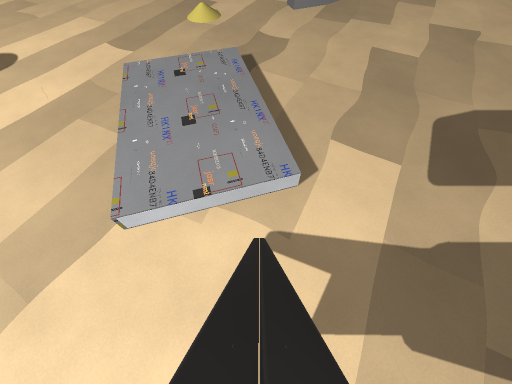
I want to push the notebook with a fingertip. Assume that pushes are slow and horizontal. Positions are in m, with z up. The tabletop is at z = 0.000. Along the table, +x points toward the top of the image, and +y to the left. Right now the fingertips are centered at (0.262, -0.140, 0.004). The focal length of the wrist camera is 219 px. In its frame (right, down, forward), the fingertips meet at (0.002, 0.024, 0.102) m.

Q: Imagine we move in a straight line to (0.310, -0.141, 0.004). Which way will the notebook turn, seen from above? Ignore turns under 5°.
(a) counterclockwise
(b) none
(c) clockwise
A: a
